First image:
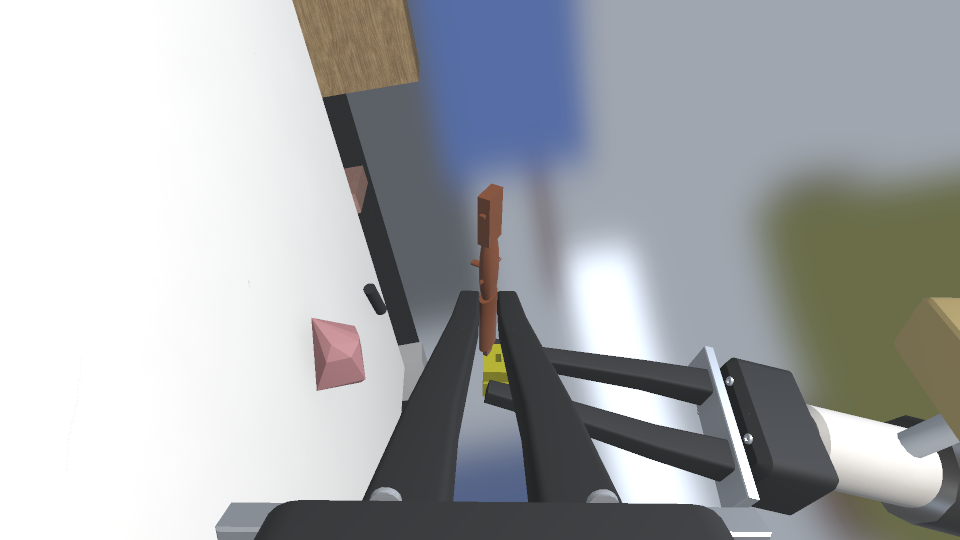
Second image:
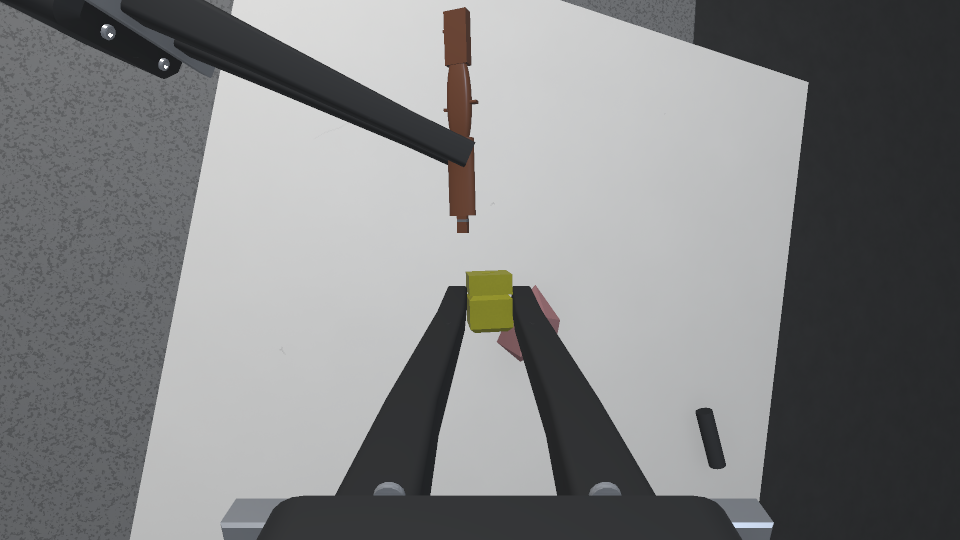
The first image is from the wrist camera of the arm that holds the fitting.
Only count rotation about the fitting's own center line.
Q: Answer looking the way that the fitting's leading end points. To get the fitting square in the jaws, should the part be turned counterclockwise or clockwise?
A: Counterclockwise
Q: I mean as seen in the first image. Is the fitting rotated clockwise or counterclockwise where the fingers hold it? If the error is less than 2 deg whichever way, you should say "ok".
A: Clockwise
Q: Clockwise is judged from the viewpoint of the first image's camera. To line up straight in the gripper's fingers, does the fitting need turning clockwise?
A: No
